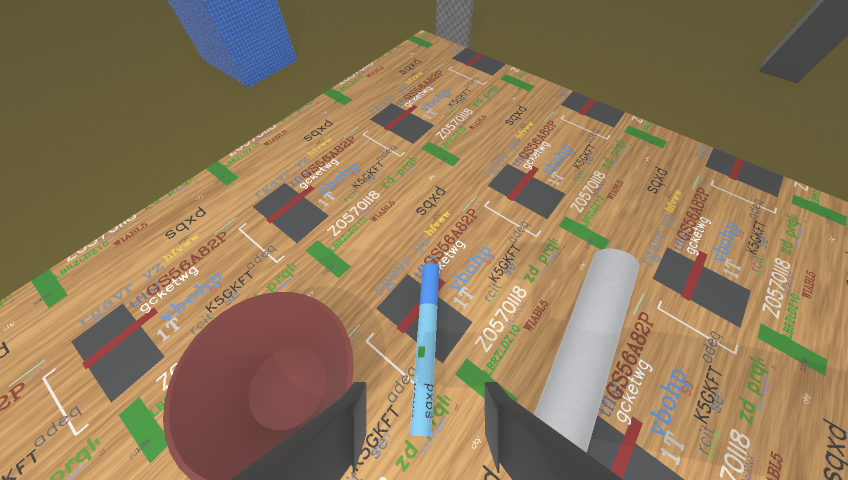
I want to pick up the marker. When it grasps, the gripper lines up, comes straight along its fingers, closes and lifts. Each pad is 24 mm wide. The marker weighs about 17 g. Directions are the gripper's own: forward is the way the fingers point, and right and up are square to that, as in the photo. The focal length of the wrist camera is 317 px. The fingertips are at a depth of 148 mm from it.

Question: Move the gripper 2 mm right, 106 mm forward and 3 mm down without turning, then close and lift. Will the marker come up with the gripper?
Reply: No

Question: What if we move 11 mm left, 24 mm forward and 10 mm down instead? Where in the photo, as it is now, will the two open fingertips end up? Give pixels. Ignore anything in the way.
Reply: [354, 404] and [456, 403]

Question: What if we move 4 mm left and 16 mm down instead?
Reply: [358, 443] and [476, 442]

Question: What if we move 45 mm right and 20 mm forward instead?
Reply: [457, 388] and [561, 388]

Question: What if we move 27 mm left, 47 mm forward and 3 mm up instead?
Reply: [336, 364] and [425, 364]

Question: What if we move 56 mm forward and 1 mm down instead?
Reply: [382, 365] and [468, 365]

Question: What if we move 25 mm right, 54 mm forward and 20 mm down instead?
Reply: [421, 395] and [507, 395]

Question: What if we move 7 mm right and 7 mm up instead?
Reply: [380, 391] and [498, 391]
